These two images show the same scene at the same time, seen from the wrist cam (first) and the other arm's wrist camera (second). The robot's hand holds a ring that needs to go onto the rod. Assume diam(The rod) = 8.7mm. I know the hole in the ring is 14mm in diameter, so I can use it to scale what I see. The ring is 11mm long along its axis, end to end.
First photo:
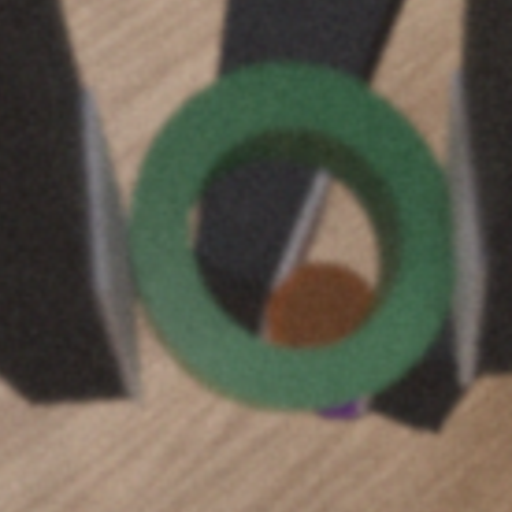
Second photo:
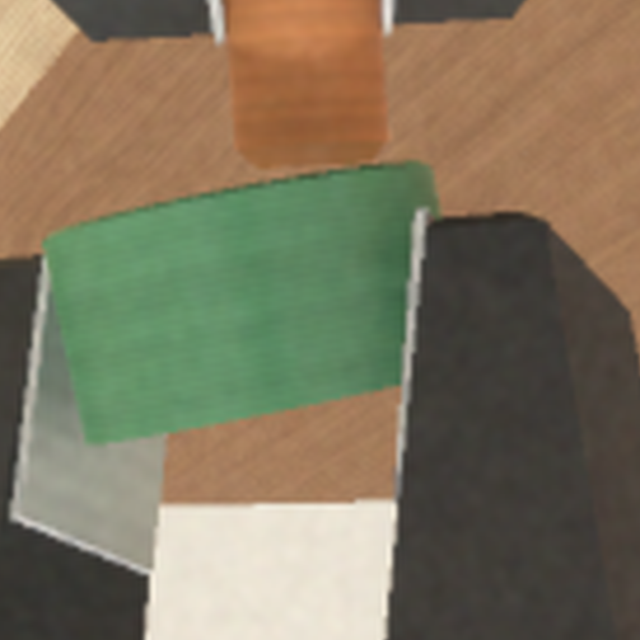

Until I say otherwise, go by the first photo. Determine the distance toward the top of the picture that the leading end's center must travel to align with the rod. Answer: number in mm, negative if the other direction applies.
-4.1
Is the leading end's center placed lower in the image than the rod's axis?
No
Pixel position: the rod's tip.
x=324, y=321
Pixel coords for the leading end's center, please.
x=281, y=260
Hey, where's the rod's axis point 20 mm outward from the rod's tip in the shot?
x=316, y=298
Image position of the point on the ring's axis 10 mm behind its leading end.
x=296, y=242
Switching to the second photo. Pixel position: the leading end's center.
x=238, y=200
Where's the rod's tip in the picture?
x=313, y=165
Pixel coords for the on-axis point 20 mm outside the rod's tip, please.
x=339, y=516
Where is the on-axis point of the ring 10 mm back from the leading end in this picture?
x=275, y=379
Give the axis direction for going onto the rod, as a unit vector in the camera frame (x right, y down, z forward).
[-0.06, -0.99, -0.15]
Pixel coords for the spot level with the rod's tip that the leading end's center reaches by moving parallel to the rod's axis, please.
x=236, y=170
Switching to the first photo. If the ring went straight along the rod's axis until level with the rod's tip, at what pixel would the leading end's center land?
x=283, y=263
